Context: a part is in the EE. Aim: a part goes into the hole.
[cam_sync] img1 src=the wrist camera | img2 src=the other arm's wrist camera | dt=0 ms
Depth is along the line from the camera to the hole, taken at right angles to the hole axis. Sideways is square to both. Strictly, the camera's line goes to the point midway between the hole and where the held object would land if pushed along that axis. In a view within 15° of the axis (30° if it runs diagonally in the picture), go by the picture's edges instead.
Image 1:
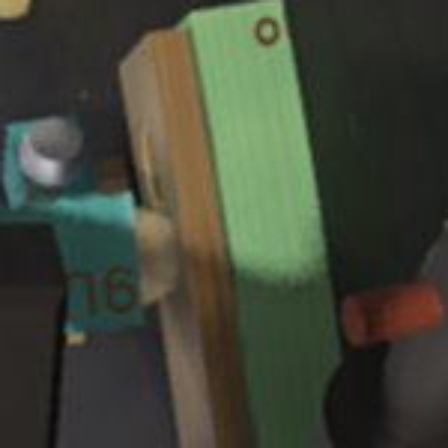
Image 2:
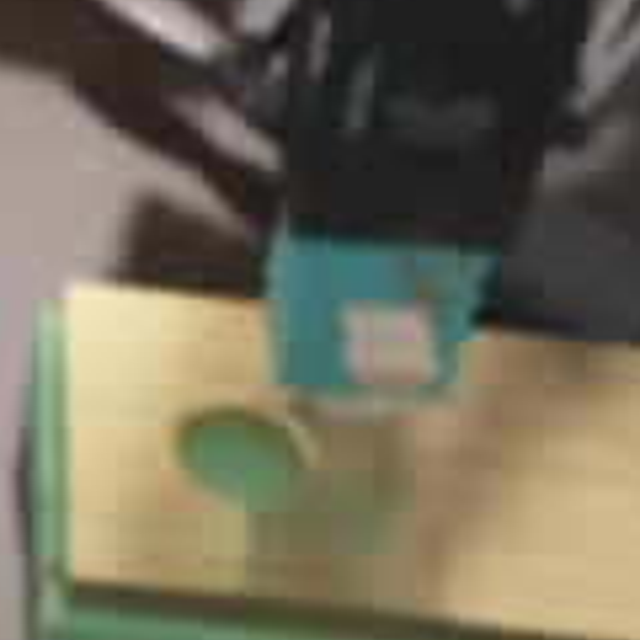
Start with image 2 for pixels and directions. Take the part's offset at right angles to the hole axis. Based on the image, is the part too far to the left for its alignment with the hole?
No
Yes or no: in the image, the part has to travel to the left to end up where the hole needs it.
Yes
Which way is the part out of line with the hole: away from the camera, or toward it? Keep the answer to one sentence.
It is out of line away from the camera.
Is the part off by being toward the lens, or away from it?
Away from the lens, 12.7 mm.
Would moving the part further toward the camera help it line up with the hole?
Yes
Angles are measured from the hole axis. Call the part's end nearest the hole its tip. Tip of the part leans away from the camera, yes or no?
No
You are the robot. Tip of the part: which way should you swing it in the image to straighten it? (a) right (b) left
b
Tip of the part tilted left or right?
Right
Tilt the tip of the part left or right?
Left
